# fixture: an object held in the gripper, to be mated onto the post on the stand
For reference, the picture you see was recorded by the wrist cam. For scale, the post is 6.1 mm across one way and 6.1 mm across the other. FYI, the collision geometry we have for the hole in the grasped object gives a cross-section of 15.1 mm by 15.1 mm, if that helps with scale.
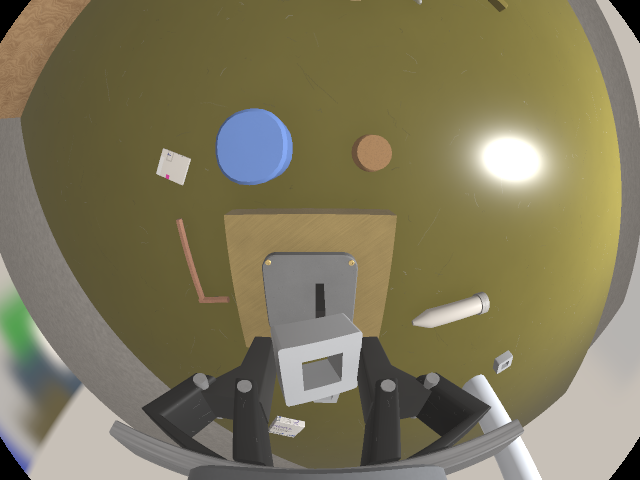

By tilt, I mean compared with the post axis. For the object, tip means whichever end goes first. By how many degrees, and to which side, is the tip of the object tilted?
19° to the left

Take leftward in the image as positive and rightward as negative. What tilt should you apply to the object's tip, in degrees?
-19°

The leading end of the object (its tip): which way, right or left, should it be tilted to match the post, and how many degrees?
Right, 19°

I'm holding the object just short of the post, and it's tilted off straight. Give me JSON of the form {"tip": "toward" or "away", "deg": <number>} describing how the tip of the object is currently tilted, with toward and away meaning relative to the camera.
{"tip": "away", "deg": 8}

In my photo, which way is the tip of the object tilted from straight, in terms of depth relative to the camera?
Away from the camera

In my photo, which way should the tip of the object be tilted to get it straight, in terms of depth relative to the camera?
Toward the camera

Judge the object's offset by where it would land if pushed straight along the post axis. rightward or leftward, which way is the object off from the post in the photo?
leftward

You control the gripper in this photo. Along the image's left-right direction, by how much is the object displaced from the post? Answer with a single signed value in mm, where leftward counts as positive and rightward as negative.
+5.2 mm

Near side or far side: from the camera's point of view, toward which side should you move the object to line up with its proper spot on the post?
Far side
